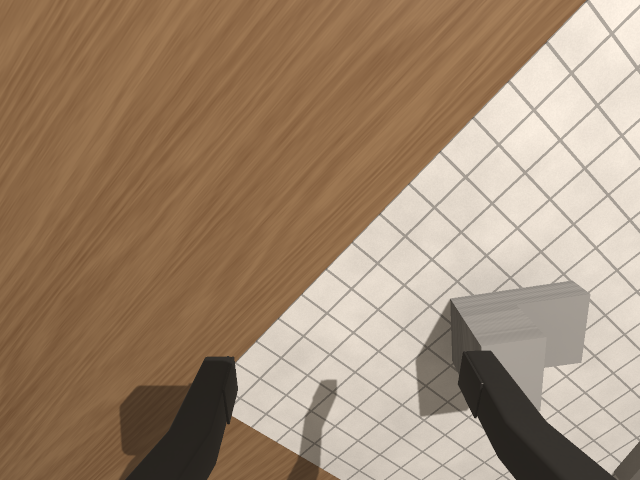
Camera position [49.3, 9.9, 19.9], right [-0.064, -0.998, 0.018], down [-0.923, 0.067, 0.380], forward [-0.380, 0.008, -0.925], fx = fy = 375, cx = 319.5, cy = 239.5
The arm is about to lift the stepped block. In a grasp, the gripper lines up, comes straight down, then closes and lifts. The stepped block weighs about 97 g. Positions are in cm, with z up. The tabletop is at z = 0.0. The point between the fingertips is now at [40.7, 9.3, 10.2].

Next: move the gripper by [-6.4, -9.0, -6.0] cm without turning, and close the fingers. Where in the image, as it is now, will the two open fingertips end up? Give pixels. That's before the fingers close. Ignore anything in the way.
[442, 377] and [577, 374]

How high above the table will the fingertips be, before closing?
4.3 cm

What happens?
It's held firmly, and lifts cleanly.
